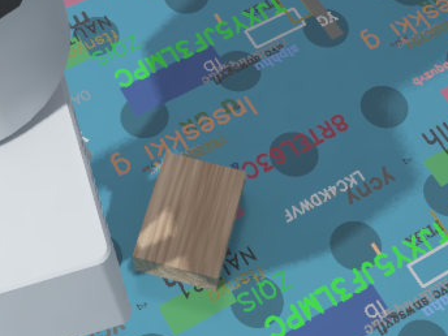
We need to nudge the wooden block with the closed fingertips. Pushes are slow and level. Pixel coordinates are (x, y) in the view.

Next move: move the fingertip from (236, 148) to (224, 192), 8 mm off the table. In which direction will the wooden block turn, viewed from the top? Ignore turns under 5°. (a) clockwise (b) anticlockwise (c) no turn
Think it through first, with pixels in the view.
In the view, it goes mostly down.
The center of mass is at (190, 221).
The push's line passes right of the center of mass.
Pushing down, right of the center of mass, turns it clockwise.
Answer: a
